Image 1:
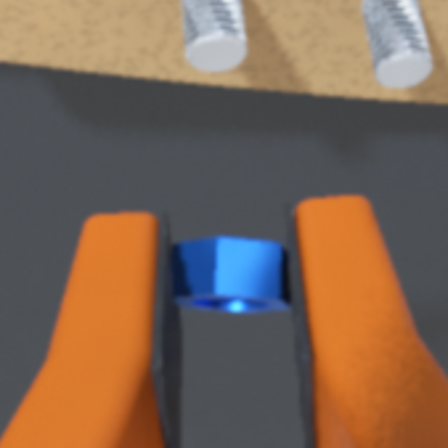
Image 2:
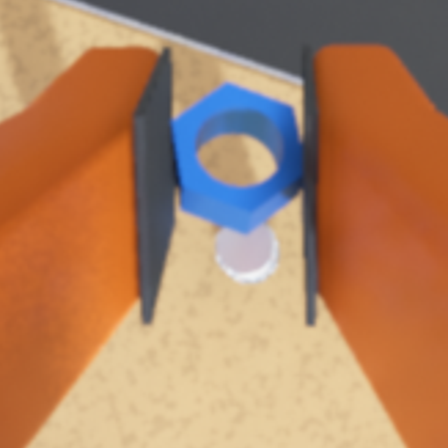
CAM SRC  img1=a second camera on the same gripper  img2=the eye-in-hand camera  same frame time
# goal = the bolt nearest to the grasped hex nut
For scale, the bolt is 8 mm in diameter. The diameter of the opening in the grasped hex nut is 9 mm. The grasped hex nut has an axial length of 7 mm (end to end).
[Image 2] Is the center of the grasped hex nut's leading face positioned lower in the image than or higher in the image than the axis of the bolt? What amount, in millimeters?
6 mm higher
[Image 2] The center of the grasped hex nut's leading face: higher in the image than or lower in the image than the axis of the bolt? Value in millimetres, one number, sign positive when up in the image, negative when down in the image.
+6
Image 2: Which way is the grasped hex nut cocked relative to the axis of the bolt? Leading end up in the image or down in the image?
down
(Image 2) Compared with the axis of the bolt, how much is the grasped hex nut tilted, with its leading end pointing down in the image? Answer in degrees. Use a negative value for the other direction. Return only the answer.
+14
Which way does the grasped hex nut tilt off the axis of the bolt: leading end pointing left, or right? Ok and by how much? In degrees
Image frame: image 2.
8 deg left
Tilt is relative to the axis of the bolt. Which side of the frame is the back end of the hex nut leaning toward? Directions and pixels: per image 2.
Right
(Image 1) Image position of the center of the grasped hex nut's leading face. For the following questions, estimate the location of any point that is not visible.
(233, 248)
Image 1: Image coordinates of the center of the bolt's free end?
(216, 55)
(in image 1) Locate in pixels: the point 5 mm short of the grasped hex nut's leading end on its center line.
(231, 289)
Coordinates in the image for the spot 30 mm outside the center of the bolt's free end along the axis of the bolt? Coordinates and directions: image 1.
(236, 269)
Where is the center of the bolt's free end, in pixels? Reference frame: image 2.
(245, 246)
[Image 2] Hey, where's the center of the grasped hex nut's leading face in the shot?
(234, 172)
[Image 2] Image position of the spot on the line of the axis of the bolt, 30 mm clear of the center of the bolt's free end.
(228, 218)
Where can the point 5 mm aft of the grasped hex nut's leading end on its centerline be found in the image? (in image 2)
(238, 152)
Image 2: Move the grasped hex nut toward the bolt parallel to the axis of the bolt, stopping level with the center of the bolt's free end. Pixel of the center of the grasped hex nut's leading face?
(246, 202)
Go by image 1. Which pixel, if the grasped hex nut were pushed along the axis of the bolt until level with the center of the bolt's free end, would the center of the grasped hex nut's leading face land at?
(217, 80)
